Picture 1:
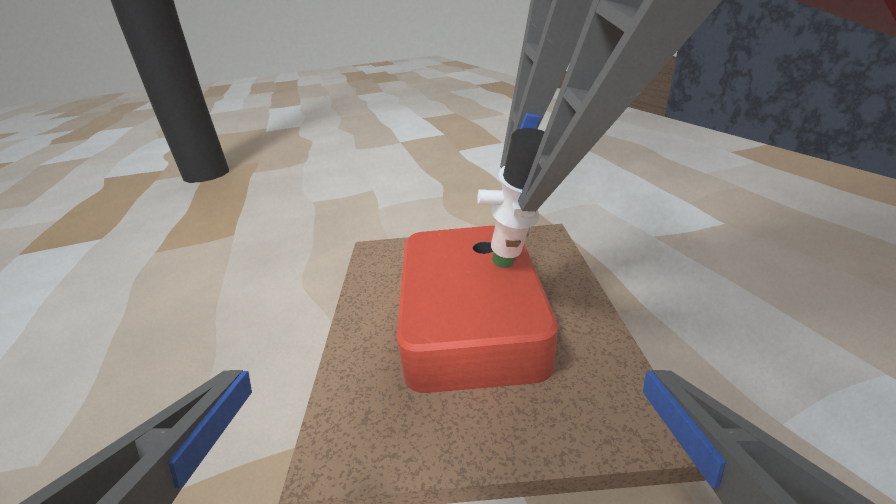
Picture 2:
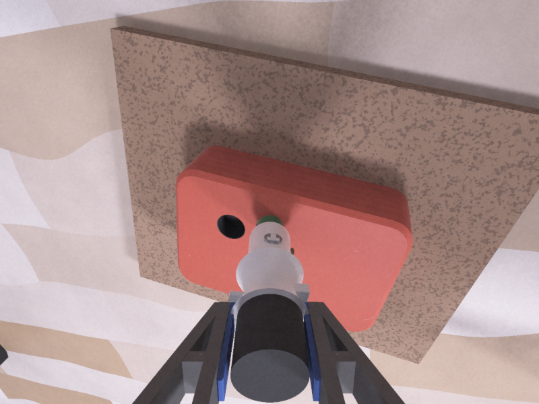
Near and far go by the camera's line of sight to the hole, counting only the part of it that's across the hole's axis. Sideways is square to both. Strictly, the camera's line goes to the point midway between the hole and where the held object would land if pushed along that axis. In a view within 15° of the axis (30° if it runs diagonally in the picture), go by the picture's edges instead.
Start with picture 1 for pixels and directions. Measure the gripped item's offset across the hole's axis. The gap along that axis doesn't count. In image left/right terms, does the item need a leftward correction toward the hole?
Yes
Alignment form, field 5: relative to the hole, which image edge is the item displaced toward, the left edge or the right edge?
Right edge
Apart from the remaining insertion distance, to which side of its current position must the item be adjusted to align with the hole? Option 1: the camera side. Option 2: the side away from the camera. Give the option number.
2
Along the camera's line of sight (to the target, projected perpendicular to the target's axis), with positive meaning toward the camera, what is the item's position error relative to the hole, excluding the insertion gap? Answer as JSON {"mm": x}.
{"mm": 13}
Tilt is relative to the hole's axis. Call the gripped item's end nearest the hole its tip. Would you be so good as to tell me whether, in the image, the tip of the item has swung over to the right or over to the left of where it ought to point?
It has swung 10° over to the left.
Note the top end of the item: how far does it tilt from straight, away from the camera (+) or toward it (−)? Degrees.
-13°
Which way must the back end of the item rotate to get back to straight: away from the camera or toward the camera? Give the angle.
Away from the camera, 13°
